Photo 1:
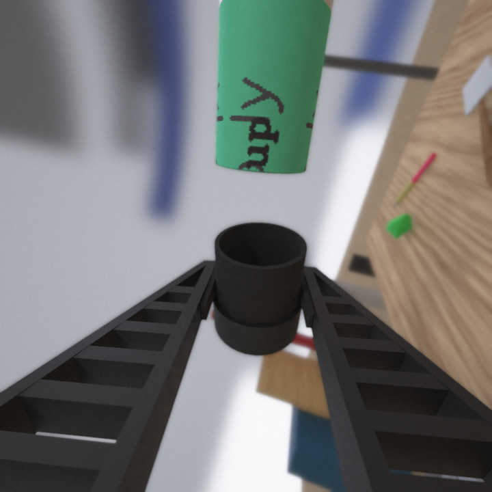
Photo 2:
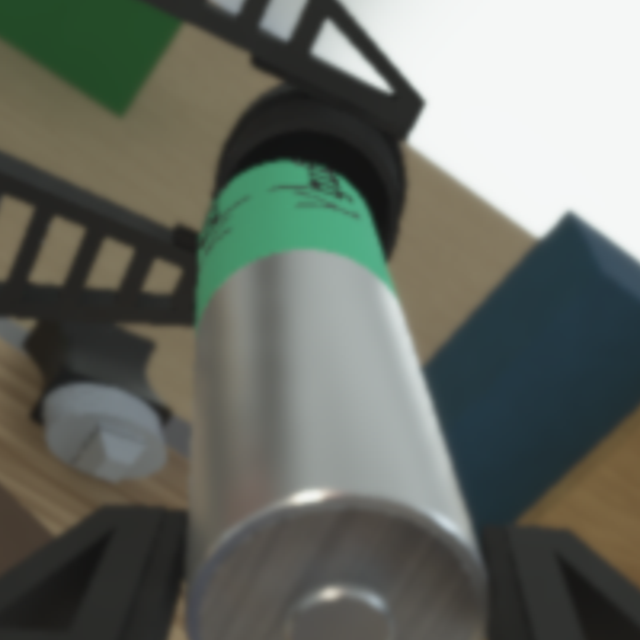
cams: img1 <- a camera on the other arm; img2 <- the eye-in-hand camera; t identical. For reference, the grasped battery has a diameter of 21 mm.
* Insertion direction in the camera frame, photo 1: [-0.02, 0.86, 0.52]
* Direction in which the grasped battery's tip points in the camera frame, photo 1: [-0.07, 0.92, 0.39]
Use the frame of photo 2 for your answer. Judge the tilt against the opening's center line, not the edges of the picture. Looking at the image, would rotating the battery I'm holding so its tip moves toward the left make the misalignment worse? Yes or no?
Yes
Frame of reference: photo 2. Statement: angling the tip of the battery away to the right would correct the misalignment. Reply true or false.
true
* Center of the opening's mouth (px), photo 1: (260, 241)
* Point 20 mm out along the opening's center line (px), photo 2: (297, 258)
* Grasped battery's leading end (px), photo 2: (287, 246)
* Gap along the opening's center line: 21 mm
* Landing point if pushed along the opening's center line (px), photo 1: (256, 244)
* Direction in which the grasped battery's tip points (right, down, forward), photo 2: [-0.05, -0.51, 0.86]
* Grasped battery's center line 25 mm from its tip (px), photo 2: (299, 336)
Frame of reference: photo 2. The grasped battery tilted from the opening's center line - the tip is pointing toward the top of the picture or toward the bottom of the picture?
Up
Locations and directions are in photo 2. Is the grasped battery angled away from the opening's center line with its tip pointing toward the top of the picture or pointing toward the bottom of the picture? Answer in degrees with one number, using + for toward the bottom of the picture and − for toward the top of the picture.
-6
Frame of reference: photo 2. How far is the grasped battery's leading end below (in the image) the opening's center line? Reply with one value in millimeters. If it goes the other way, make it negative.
-2
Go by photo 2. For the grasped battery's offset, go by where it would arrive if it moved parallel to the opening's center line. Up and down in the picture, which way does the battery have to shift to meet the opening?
Down
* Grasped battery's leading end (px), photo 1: (260, 168)
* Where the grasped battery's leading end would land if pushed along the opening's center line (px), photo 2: (296, 205)
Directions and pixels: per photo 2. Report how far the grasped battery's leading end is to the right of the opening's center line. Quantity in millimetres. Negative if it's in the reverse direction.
-1
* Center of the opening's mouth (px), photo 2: (304, 218)
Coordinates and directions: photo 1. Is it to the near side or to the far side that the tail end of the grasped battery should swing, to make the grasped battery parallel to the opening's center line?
Near side
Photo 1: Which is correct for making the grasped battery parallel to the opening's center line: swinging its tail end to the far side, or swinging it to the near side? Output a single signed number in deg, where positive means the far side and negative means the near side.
-8
